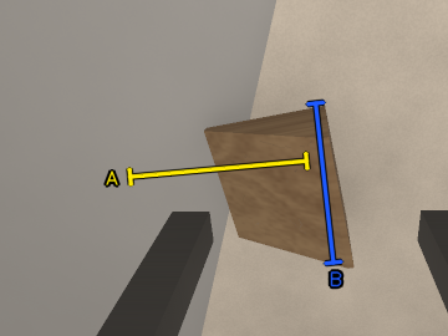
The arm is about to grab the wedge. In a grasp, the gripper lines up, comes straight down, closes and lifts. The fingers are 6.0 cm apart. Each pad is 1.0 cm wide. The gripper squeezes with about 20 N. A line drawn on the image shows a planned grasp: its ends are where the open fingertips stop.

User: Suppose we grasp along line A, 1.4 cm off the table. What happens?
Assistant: A finger hits the wedge on the way in.
